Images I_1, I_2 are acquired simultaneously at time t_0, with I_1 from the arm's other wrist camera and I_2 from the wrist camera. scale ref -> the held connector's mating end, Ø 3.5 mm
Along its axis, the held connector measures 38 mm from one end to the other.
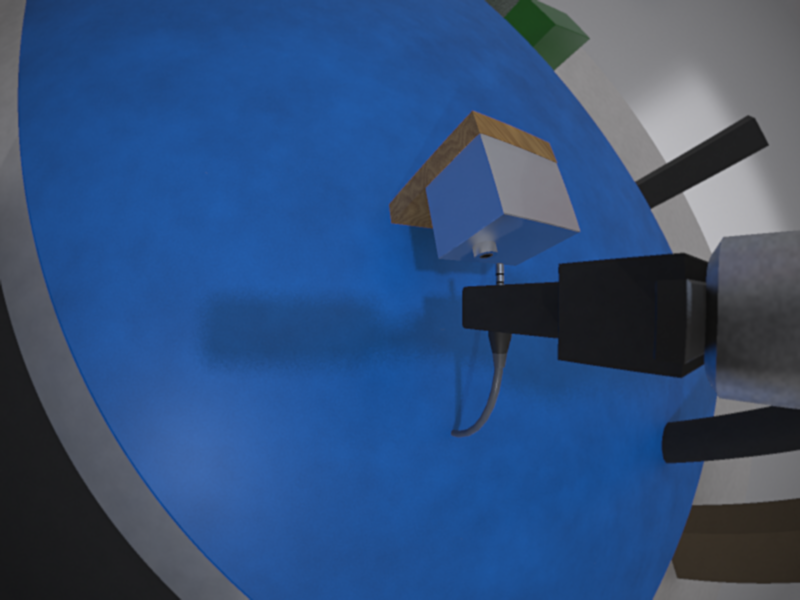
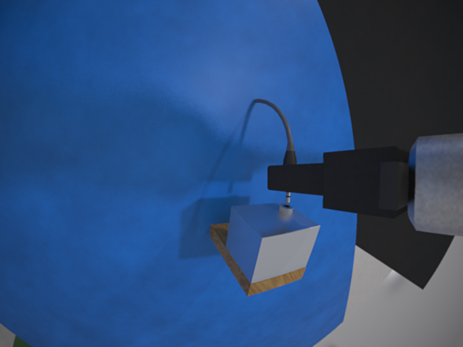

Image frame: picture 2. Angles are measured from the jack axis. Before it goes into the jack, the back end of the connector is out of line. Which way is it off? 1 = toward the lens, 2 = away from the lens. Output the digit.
2
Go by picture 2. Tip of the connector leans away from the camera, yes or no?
No
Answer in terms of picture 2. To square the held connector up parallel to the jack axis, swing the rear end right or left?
Right
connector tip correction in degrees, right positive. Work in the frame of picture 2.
-8.8
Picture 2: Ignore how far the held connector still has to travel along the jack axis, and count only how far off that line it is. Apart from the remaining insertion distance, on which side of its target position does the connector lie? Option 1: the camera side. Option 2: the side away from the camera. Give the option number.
1
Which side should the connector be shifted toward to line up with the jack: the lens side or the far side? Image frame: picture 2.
the far side
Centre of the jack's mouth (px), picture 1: (486, 255)
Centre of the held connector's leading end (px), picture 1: (499, 263)
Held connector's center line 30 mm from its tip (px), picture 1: (500, 334)
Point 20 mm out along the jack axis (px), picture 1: (495, 300)
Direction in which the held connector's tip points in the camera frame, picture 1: [0.01, -1.00, 0.05]
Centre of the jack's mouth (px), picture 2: (286, 206)
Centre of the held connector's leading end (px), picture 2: (287, 202)
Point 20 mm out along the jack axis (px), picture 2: (292, 181)
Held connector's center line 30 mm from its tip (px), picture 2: (290, 161)
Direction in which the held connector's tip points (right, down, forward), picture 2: [-0.04, 1.00, 0.02]
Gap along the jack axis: 4.6 mm
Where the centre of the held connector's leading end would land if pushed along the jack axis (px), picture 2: (286, 208)
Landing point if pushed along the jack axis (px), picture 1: (497, 253)
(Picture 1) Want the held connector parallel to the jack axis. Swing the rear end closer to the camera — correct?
Yes
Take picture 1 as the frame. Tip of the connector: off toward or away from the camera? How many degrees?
Toward, 9.3°
